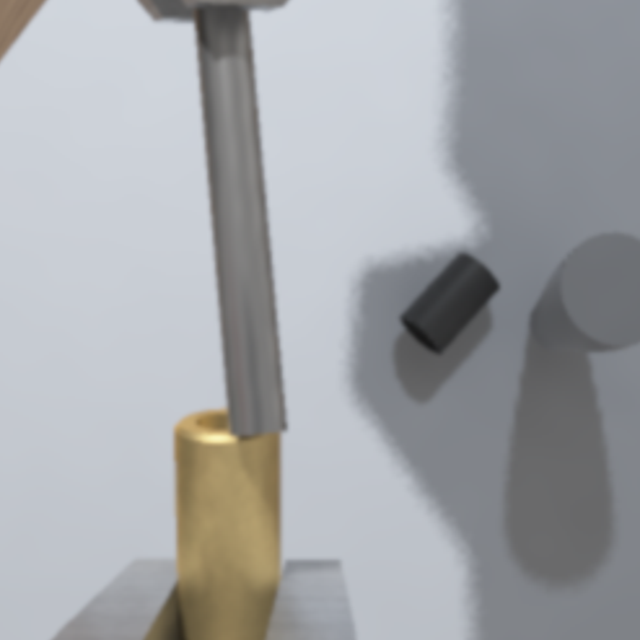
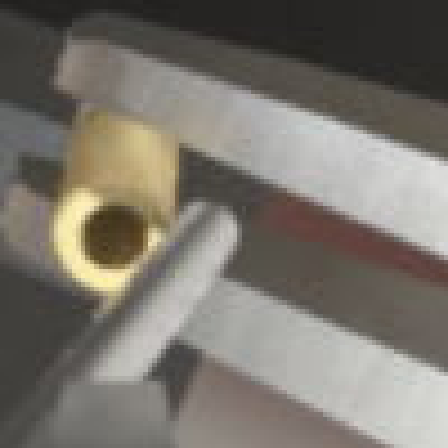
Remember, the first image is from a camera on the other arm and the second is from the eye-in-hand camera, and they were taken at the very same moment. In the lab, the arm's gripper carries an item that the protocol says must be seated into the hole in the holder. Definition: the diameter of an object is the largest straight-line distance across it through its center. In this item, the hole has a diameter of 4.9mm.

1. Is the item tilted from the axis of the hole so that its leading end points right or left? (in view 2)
right

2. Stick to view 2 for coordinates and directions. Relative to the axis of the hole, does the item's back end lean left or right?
left

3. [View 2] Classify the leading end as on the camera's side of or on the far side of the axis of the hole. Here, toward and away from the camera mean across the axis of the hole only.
camera's side
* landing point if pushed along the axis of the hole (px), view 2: (207, 228)
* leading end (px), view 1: (258, 433)

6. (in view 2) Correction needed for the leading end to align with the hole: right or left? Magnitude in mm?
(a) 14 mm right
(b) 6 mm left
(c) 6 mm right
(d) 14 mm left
b

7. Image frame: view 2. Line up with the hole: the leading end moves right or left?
left
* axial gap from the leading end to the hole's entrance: 1 mm
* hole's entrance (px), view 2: (113, 237)
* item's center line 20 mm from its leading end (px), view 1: (235, 164)
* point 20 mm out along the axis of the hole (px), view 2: (98, 365)
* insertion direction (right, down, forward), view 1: [0.00, 0.99, 0.15]
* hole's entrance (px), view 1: (227, 421)
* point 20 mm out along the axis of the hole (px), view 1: (223, 163)
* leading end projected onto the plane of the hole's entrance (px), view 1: (258, 443)
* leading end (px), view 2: (207, 232)

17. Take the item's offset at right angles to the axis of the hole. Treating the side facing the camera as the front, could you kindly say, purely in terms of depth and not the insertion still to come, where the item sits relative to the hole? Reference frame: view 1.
In front of it

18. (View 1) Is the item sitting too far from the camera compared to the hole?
No

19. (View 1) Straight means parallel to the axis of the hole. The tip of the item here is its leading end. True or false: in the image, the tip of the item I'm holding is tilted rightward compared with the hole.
True

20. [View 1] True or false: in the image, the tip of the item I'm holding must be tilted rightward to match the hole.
False
